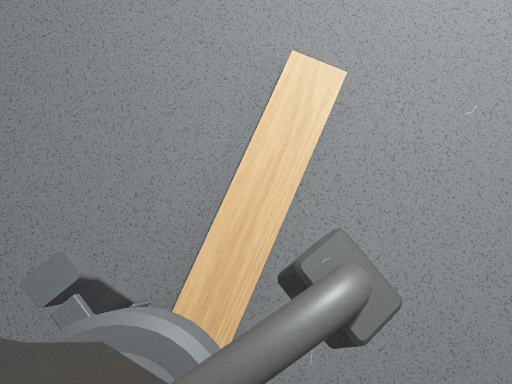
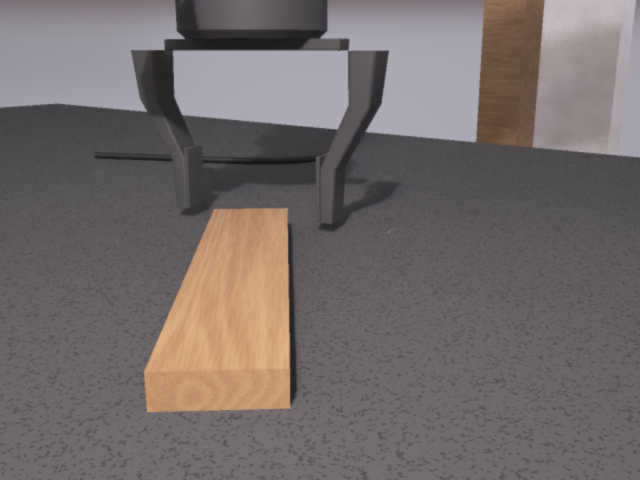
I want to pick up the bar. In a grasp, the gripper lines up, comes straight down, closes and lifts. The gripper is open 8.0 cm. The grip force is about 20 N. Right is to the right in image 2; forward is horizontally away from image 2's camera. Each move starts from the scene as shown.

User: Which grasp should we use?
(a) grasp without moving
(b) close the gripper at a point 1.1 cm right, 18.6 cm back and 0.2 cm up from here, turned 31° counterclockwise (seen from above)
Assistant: (b)
